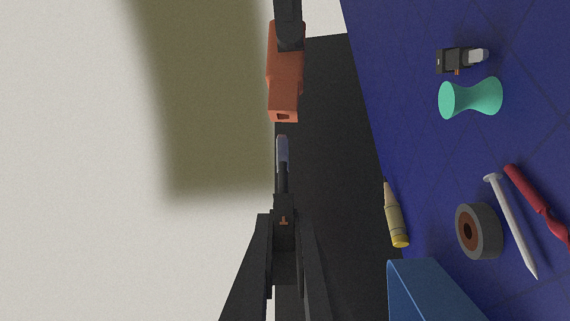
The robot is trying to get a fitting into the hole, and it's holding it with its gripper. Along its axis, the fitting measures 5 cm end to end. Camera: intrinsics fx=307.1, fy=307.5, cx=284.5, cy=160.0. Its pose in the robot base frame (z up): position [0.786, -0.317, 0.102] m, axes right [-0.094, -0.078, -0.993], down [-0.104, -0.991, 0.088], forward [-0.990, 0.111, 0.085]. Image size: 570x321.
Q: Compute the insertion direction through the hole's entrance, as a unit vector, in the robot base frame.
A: [-0.07, 0.99, -0.13]

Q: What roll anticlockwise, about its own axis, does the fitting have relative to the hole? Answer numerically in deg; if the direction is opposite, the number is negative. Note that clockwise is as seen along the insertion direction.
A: -4

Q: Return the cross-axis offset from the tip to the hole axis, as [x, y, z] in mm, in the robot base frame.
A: [0.0, 0.0, 0.0]

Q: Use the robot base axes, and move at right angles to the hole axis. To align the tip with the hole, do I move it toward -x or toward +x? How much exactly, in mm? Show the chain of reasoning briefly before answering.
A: Move to the right ≈ 0.0 mm, along [-0.11, -0.13, -0.98]
Move away from the viewer ≈ 0.0 mm, along [-0.99, -0.06, 0.12]
x: 0.0 × -0.11 + 0.0 × -0.99 = 0.0 mm
Answer: 0.0 mm
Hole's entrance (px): (283, 116)
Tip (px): (282, 136)
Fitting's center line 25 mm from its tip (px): (283, 205)
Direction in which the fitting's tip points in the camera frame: [-0.02, -0.98, 0.17]
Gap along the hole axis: 7.4 mm
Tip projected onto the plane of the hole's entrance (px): (283, 116)
